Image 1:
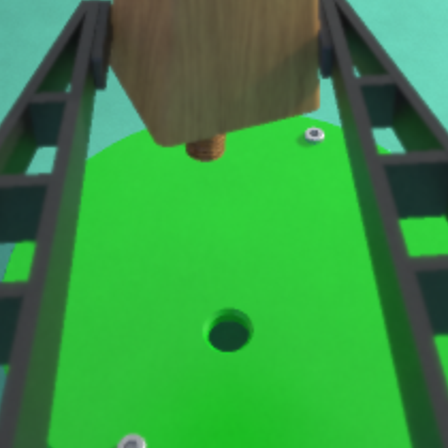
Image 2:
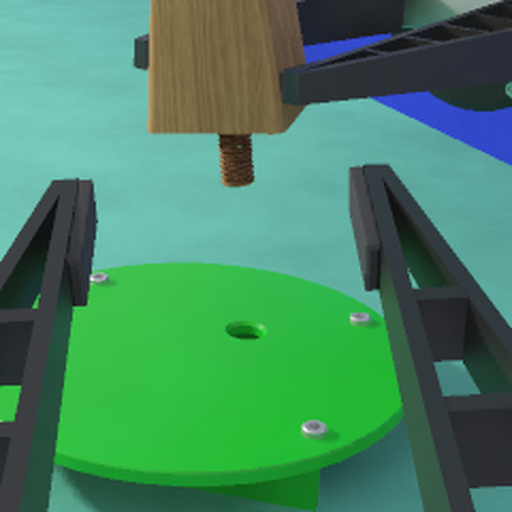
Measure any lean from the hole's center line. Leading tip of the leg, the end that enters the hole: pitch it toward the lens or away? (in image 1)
Away
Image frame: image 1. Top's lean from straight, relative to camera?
4° away from the camera.
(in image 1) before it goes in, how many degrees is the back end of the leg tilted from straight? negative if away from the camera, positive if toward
-4°
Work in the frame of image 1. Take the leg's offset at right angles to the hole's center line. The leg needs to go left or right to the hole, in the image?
Right
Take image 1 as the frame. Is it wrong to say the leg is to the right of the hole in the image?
Yes
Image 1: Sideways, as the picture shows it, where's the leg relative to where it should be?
Too far left
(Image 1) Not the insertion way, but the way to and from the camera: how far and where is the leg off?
9.9 mm too far from the camera
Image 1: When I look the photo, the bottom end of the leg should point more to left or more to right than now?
right
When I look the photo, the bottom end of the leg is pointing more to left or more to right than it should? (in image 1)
left
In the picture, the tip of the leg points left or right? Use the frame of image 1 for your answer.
left
